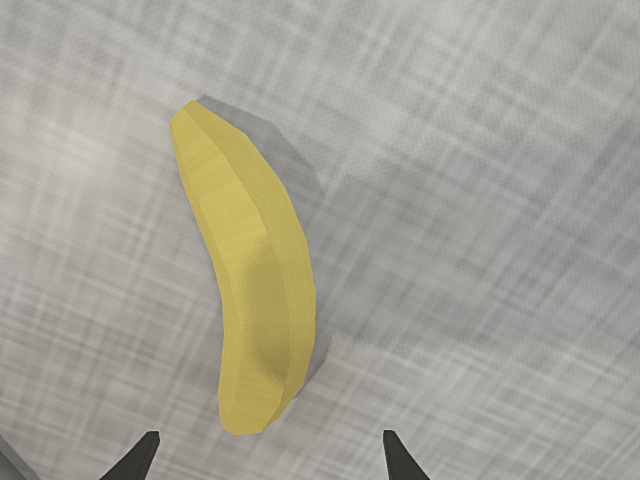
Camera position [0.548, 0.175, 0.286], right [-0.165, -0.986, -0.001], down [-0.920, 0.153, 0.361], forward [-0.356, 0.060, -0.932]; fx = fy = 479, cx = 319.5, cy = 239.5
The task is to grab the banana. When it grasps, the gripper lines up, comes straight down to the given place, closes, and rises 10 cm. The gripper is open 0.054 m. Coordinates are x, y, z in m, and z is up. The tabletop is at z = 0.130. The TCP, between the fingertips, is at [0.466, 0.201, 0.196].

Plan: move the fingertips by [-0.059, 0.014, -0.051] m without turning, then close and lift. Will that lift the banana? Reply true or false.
false

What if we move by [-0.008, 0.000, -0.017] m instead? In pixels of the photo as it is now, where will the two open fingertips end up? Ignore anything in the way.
[186, 411] and [378, 411]

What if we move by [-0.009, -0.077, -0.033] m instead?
[449, 346] and [627, 345]

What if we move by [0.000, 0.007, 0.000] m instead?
[133, 439] and [355, 439]

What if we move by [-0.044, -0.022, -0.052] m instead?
[293, 416] and [438, 415]

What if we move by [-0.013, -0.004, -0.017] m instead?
[206, 424] and [396, 423]

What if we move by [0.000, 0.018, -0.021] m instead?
[122, 390] and [312, 389]

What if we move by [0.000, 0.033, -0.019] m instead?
[66, 401] and [257, 400]

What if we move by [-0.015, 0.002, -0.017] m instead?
[185, 432] and [374, 431]
